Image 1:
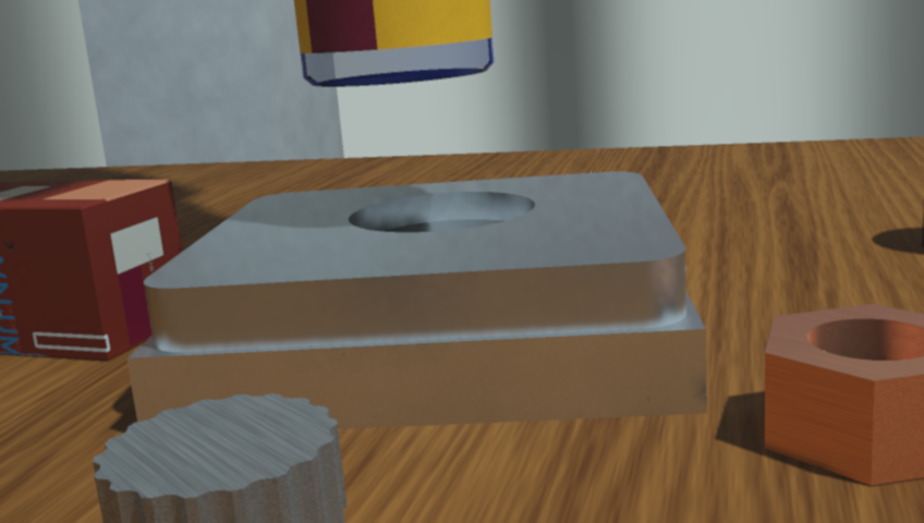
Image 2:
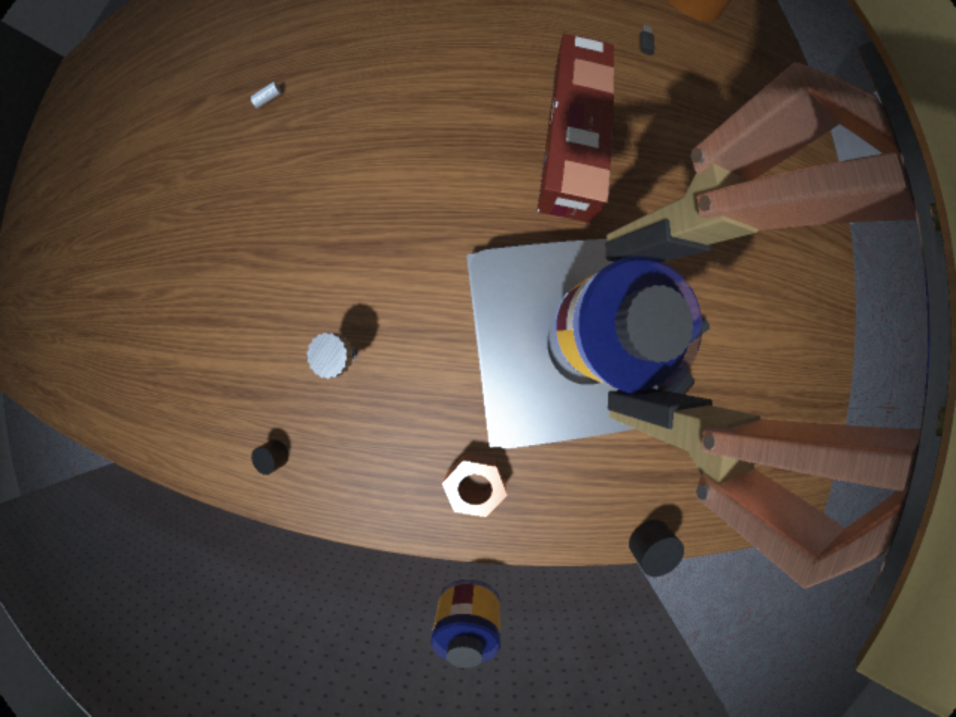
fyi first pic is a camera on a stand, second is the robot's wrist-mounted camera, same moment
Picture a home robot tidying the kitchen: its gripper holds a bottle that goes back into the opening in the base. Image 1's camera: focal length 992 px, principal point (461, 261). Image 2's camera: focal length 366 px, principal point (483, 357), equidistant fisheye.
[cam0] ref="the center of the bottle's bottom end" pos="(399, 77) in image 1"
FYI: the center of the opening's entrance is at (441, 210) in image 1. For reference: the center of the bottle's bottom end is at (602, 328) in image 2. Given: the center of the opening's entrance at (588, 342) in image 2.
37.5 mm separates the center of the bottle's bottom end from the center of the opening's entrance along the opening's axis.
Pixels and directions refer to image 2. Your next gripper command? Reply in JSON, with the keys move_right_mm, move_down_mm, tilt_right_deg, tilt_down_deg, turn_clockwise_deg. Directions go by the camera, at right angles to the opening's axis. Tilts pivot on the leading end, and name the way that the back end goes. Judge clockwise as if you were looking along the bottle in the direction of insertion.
{"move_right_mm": 3.0, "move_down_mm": 7.7, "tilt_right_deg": 0, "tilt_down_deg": 0, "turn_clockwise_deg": 0}
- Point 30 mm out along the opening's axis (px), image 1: (432, 102)
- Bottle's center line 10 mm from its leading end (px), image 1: (396, 38)
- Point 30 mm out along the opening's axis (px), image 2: (603, 343)
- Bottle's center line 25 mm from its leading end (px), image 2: (618, 327)
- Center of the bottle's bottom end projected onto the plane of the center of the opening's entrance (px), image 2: (584, 329)
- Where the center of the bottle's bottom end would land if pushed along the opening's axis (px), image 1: (412, 213)
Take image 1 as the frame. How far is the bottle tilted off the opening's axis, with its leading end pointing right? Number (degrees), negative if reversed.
0
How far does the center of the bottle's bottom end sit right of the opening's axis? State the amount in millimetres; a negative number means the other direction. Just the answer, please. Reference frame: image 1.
-8.2
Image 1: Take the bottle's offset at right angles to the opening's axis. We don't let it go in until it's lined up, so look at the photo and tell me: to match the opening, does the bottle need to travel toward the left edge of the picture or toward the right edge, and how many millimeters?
Toward the right edge, 8.2 mm
